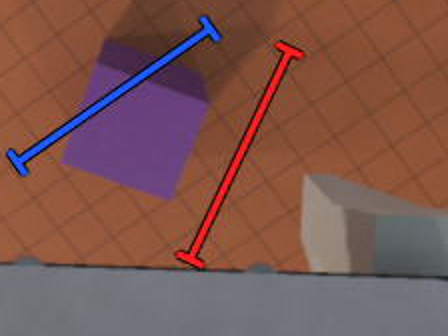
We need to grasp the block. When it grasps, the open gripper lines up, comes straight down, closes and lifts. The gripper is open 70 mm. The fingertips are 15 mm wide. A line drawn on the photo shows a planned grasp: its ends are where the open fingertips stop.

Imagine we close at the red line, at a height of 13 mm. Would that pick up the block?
No
